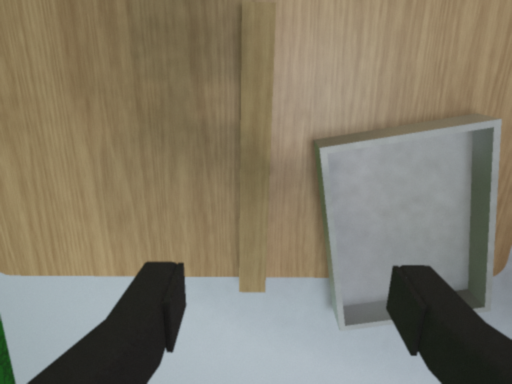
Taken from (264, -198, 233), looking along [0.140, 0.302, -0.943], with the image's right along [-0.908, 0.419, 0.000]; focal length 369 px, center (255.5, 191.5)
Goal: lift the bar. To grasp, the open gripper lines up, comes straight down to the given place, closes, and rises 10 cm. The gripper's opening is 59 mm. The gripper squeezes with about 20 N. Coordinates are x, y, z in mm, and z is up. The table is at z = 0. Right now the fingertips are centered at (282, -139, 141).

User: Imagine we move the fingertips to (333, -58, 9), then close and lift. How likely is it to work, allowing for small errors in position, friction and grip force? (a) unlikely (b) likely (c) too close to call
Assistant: b
